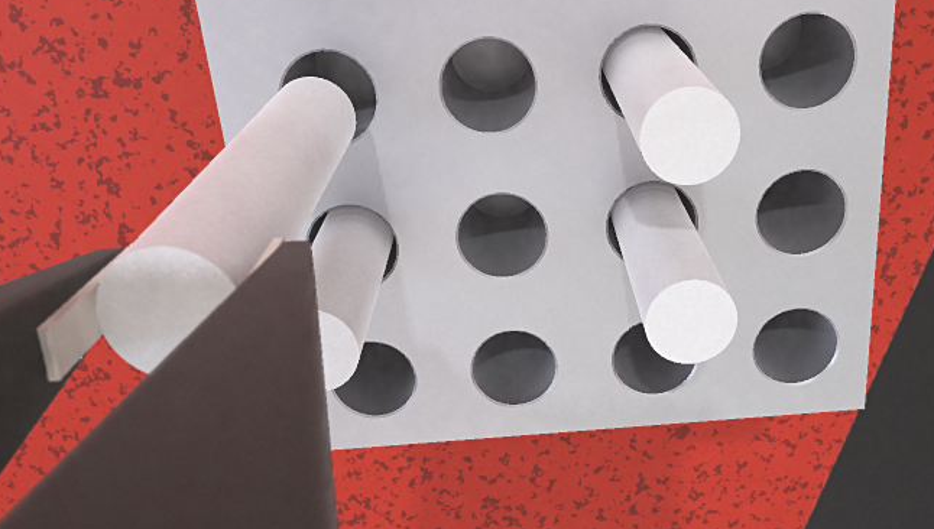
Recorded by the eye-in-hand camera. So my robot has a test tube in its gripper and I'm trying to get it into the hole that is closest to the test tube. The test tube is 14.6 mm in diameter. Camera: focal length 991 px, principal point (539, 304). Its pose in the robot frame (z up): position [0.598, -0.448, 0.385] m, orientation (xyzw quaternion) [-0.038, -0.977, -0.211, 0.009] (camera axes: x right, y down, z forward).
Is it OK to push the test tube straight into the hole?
Yes. It's lined up and straight, so slide it straight in.

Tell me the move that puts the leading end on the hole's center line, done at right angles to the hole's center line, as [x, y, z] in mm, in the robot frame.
[-0.4, -0.3, 0.0]

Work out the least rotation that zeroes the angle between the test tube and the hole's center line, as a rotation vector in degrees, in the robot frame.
[0, 0, 0]

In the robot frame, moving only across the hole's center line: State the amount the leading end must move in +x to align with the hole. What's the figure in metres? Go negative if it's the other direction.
0.000
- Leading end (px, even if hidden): (314, 117)
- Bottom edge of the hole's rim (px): (332, 145)
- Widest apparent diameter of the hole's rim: 98 px
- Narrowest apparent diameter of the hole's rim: 90 px
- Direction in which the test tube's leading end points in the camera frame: [-0.03, -0.41, 0.91]
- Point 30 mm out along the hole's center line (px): (298, 141)
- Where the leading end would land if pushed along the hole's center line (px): (326, 100)
